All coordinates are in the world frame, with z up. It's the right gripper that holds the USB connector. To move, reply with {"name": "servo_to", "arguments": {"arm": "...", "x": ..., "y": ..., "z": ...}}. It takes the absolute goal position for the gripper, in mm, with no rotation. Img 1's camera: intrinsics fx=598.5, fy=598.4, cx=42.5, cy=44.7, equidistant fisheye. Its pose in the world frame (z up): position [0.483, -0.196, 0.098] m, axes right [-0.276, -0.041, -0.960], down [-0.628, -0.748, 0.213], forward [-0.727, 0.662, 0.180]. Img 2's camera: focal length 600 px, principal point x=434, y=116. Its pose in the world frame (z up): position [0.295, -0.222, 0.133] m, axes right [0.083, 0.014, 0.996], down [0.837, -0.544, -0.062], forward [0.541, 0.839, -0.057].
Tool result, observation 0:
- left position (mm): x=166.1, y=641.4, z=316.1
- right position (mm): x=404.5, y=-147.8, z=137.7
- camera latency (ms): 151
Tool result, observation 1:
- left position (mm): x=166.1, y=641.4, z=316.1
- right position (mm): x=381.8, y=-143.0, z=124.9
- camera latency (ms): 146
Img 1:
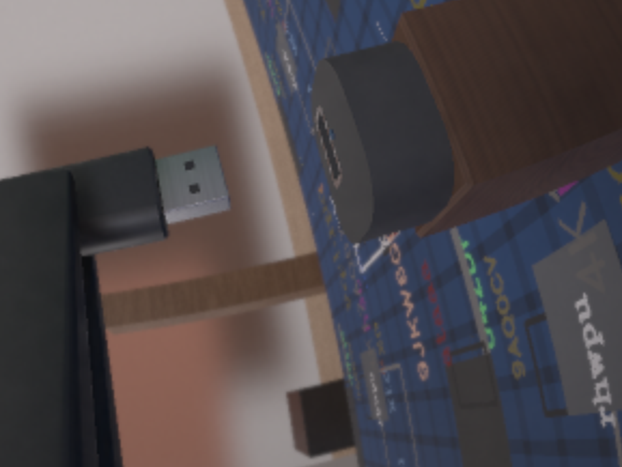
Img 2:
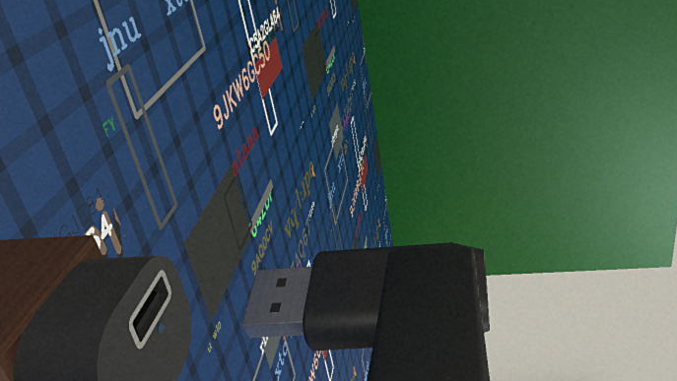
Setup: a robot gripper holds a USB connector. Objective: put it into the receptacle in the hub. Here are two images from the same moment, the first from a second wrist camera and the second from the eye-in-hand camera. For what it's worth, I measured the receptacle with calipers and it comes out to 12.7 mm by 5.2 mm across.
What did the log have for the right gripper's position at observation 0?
x=404.5, y=-147.8, z=137.7
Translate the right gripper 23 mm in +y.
{"name": "servo_to", "arguments": {"arm": "right", "x": 381.8, "y": -120.0, "z": 124.9}}
